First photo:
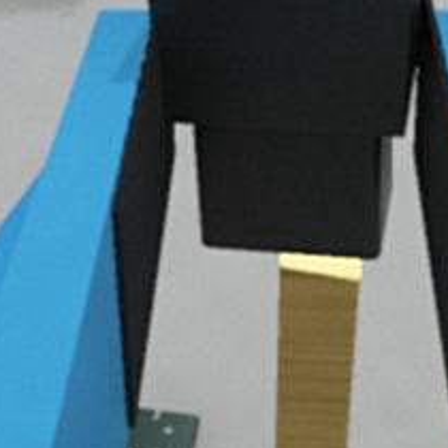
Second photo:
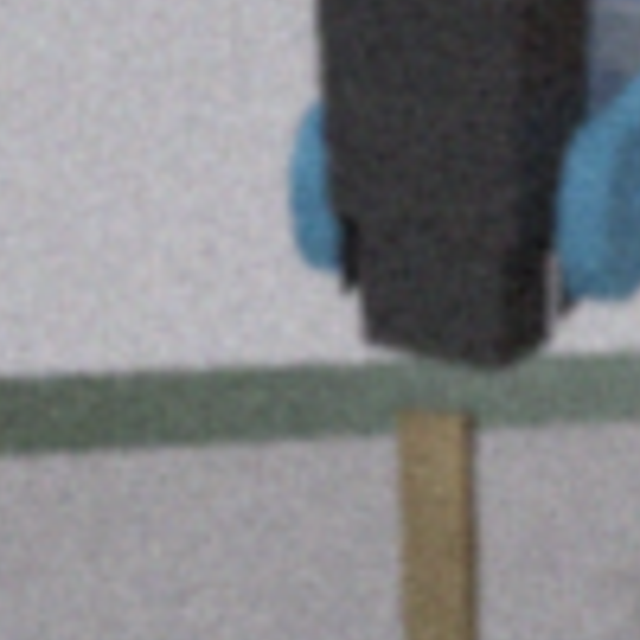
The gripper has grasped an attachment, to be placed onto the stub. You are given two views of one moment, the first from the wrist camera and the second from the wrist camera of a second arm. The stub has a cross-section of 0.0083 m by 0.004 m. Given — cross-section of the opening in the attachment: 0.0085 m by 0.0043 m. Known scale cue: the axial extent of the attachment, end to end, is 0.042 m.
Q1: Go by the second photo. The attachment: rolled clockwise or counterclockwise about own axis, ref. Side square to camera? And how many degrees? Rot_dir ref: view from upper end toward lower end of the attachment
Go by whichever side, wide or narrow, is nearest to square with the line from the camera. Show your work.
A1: Across its lower end, its midline runs from (388, 330) to (530, 357)
Square to the camera, that would run from (377, 341) to (539, 345)
So it's rolled about 28° clockwise
=> clockwise, 28°
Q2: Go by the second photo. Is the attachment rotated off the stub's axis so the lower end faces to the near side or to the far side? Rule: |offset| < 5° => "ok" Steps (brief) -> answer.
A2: If it were straight, the attachment would be seen about 79° from end-on
It's seen about 71° from end-on
Its upper end leans 79 - 71 = 8° to the near side, so its lower end points to the far side
=> far side
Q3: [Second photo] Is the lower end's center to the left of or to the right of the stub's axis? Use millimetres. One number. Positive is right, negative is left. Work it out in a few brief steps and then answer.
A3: Lower end at (459, 343), stub at (436, 411)
Gap along the axis ≈ 7.8 mm
Pushed straight on, it lands at (460, 411)
Its miss has a component of 24.0 px right
Scale that way ≈ 9.19 px/mm
Offset = 24.0 / 9.19 = 2.6 mm
=> 2.6
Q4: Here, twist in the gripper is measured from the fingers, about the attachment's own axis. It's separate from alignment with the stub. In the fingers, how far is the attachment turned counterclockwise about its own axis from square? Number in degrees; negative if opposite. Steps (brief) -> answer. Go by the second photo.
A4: Across its lower end, its midline runs from (388, 330) to (530, 357)
Square in the fingers, that would run from (382, 333) to (535, 353)
So it's rolled about 9° clockwise
=> -9
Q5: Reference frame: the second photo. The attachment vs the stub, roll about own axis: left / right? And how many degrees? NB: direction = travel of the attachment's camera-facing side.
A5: left, 7°
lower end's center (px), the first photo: (299, 216)
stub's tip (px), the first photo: (320, 265)
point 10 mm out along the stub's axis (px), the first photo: (323, 192)
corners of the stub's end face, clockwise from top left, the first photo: (281, 250), (360, 253), (360, 281), (279, 277)
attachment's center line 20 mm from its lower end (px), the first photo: (294, 38)
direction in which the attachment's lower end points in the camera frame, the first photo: [0.03, 0.88, 0.47]
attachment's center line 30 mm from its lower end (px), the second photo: (456, 76)
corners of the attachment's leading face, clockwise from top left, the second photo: (357, 346), (417, 314), (557, 341), (502, 374)
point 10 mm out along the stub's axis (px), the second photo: (434, 324)
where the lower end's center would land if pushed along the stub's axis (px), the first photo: (297, 272)
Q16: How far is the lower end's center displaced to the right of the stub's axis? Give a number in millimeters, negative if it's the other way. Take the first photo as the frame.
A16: -2.3
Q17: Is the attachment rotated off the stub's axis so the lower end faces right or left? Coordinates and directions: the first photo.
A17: right
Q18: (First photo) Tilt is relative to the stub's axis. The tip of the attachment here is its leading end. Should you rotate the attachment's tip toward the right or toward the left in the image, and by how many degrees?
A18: Toward the left, 3°
